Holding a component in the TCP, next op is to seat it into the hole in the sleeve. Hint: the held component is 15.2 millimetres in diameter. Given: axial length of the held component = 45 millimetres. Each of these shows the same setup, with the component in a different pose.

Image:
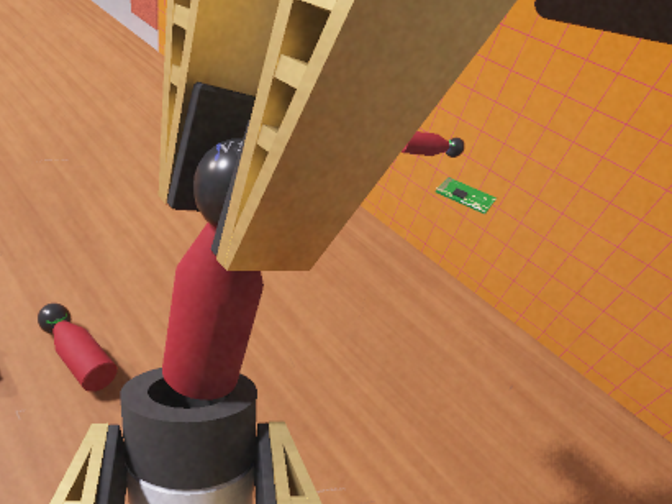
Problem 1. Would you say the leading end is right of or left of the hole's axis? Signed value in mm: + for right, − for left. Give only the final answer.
+2.1
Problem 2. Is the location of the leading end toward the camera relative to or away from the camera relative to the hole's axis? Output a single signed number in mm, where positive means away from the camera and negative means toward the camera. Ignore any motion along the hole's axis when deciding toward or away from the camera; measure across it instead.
+1.3
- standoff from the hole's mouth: 2.8 mm

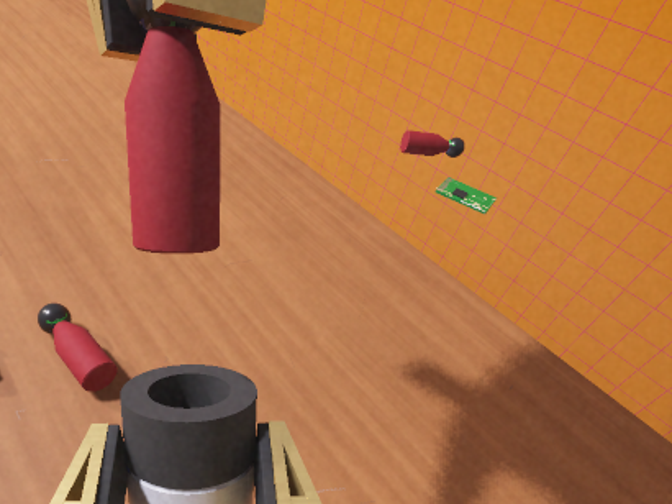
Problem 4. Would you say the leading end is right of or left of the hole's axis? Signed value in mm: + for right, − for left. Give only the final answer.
-1.8
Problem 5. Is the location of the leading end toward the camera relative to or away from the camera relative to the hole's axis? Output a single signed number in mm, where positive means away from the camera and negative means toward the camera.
-0.5
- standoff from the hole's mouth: 27.9 mm
